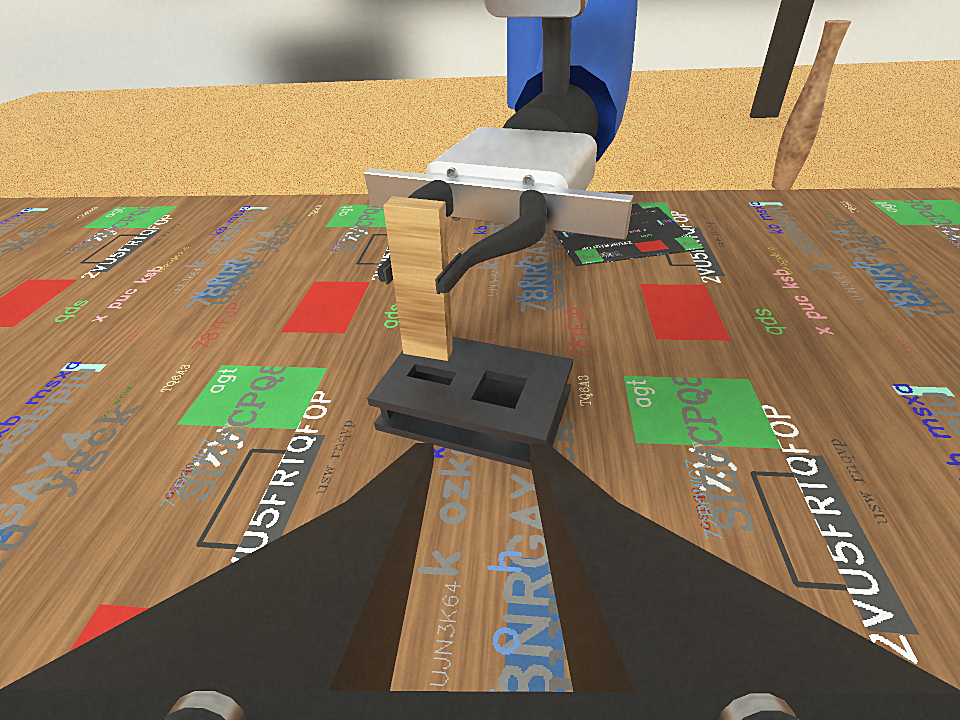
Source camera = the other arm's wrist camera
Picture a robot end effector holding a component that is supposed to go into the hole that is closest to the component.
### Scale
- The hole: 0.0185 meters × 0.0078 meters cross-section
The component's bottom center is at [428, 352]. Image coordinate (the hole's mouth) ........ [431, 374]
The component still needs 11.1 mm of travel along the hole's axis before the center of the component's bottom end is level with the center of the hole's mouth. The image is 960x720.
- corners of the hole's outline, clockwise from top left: [414, 363], [456, 372], [449, 385], [406, 376]
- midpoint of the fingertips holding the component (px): [410, 282]
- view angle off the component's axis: 50°
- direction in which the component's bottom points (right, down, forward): [0.00, 0.76, 0.65]
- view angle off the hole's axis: 49°
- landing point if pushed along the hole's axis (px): [431, 373]
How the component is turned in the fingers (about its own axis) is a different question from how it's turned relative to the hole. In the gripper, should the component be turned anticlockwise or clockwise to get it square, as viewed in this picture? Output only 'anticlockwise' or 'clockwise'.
clockwise
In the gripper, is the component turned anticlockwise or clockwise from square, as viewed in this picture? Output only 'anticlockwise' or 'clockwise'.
anticlockwise
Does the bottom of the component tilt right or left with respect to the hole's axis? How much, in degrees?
left, 2°
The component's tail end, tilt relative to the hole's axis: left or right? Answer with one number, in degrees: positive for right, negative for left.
2
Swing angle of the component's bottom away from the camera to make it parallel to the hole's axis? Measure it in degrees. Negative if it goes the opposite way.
-1
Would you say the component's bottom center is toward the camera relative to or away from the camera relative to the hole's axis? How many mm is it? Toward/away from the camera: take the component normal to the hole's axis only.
away, 0.4 mm
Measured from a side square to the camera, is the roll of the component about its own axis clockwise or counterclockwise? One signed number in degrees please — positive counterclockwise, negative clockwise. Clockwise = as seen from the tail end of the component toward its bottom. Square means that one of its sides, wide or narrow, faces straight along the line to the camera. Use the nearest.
-22
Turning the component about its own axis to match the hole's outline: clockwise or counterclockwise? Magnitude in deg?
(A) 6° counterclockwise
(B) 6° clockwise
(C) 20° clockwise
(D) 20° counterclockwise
B
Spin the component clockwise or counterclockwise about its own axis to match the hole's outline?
clockwise
